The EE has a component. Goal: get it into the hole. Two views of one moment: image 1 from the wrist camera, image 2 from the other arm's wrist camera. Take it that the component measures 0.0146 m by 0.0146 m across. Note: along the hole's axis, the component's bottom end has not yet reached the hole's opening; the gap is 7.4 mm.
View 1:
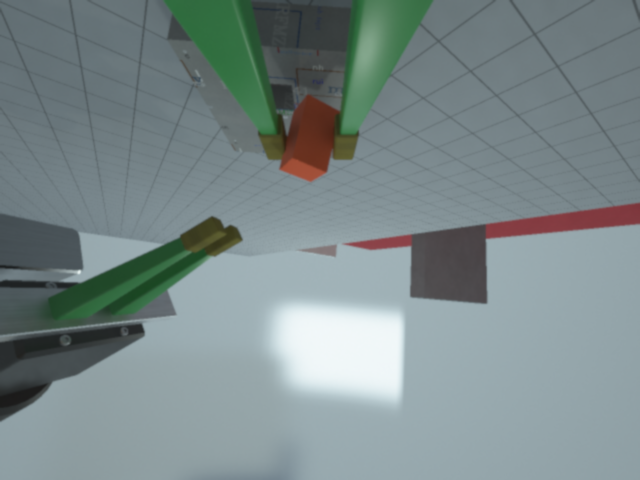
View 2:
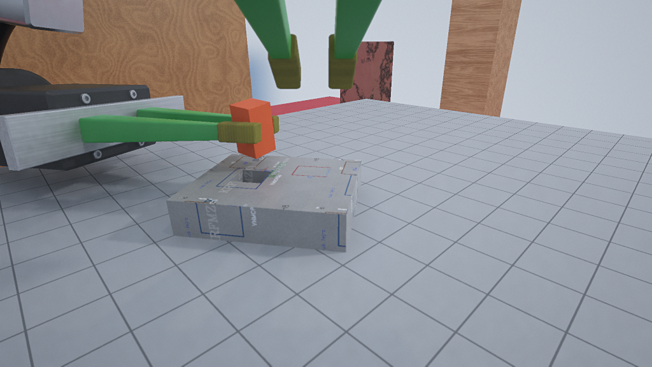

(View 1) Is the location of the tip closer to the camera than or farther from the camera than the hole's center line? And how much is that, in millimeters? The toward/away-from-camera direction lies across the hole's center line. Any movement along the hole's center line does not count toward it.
6 mm closer

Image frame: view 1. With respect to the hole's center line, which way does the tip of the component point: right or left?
right

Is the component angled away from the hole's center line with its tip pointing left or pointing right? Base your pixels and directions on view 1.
right

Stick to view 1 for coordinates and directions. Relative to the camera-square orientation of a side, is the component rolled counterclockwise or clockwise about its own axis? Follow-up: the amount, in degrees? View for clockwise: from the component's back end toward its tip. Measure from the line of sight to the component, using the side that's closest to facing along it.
19 degrees clockwise

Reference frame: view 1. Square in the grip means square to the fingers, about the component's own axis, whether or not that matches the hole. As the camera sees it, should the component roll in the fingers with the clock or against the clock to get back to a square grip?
against the clock

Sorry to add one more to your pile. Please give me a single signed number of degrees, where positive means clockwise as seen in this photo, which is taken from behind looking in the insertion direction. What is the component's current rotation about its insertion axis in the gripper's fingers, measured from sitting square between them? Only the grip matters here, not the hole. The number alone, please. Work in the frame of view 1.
28

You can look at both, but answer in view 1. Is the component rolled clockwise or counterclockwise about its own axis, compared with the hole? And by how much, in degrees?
28 degrees clockwise
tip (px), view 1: (316, 111)
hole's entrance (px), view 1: (274, 97)
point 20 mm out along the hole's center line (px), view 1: (269, 140)
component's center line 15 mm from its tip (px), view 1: (308, 144)
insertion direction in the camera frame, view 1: [0.08, -0.98, 0.18]
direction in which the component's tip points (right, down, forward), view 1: [0.20, -0.96, 0.18]
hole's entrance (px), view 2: (251, 176)
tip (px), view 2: (257, 151)
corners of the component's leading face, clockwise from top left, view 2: (238, 152), (258, 143), (276, 149), (256, 159)
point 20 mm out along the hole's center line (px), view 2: (247, 137)
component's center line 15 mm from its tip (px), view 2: (253, 125)
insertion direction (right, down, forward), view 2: [0.01, 0.92, 0.39]
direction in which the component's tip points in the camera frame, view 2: [0.04, 0.87, 0.49]
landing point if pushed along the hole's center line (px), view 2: (258, 163)
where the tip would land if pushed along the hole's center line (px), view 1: (317, 95)

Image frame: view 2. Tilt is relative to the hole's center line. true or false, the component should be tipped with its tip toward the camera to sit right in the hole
true

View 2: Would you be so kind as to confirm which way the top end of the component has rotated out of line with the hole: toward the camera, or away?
Toward
